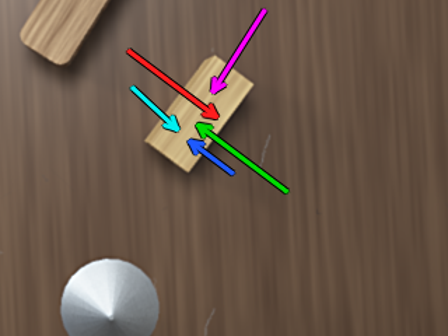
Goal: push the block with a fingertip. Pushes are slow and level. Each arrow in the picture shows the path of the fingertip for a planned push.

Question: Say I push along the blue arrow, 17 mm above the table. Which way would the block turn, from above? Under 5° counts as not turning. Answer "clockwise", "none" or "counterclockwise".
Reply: clockwise

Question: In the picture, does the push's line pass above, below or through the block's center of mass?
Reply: Below it

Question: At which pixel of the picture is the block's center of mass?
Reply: [196, 113]

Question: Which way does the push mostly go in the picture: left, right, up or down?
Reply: left

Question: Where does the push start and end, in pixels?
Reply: From [232, 173] to [190, 141]
